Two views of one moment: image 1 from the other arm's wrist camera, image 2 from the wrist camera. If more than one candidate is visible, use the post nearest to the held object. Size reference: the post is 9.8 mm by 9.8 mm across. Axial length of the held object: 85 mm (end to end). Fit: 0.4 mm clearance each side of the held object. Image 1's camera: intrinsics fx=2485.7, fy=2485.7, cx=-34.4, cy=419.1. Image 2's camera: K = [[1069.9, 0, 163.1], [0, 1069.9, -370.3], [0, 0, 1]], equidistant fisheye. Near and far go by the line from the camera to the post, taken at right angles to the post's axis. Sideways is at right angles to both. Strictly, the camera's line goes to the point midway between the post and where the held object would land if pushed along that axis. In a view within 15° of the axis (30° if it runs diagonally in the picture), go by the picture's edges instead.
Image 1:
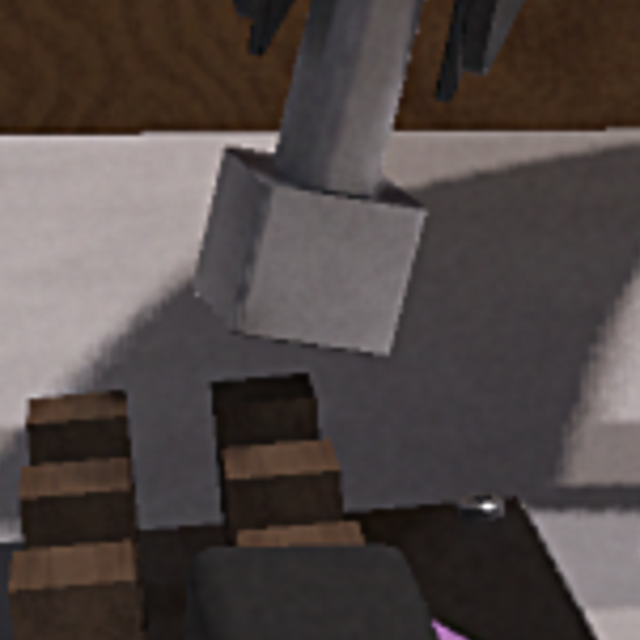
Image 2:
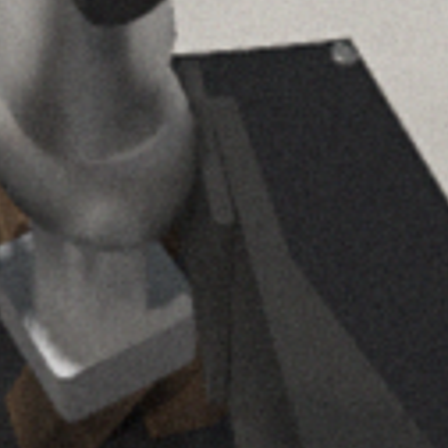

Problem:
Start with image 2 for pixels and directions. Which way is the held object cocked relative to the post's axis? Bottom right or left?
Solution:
right
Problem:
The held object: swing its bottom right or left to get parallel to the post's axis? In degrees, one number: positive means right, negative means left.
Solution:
-13
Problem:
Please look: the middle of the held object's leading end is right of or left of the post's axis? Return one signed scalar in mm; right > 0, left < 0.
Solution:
-1.8
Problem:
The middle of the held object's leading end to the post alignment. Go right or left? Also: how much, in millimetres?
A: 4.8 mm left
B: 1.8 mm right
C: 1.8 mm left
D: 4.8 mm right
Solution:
B
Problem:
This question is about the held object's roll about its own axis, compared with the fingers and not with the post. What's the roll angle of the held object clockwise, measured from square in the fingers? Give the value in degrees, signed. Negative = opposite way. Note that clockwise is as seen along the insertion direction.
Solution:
-27
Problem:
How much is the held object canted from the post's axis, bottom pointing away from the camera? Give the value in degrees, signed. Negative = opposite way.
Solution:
12
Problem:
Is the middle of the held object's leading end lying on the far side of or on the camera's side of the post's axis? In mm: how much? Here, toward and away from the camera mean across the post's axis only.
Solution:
2.5 mm to the camera's side
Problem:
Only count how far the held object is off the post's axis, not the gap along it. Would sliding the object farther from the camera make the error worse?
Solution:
No
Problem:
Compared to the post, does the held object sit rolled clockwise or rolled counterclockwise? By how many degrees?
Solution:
12° counterclockwise
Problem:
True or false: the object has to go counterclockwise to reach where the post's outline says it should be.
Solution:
False.
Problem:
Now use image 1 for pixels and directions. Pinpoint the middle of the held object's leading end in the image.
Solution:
(287,321)
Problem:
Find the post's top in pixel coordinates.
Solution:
(262,389)
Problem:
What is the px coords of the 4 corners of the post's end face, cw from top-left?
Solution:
(210,381), (308,372), (316,397), (214,407)
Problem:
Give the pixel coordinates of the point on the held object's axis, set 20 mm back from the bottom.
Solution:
(336,122)
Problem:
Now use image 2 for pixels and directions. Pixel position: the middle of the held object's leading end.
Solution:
(96,335)
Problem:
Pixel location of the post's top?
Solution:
(103,352)
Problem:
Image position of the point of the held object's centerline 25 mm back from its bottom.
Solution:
(88,235)
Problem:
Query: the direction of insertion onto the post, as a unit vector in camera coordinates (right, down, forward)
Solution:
[-0.32, 0.86, 0.40]
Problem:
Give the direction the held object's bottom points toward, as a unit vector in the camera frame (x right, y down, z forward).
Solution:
[-0.02, 0.87, 0.49]
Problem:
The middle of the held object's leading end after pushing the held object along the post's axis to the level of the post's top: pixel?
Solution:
(80,358)
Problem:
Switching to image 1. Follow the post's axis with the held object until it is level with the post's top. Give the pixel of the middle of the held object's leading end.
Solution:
(292,385)
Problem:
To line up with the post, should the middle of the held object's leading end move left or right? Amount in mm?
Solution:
3.0 mm left
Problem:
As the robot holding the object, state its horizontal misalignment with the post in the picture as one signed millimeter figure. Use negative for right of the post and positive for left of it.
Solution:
-3.0 mm
